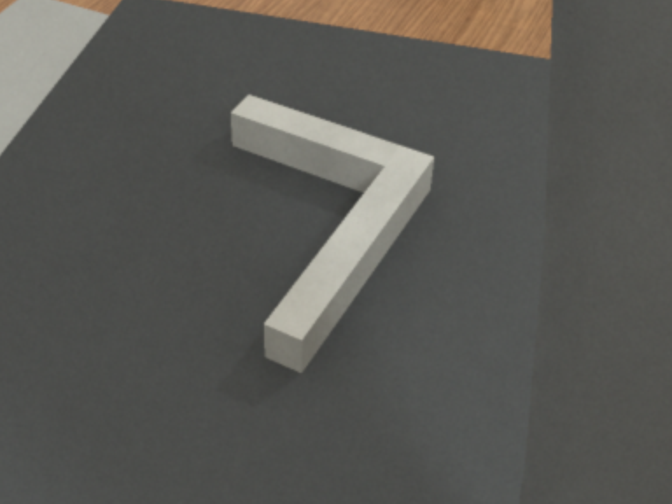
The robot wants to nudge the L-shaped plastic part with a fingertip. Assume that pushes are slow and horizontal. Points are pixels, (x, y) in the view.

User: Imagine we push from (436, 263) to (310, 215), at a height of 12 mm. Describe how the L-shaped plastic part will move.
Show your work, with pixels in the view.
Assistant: In the view, it goes mostly left.
The center of mass is at (337, 206).
The push's line passes below the center of mass.
Pushing left, below the center of mass, turns it clockwise.
Answer: It slides, and turns clockwise by about 15° (seen from above).
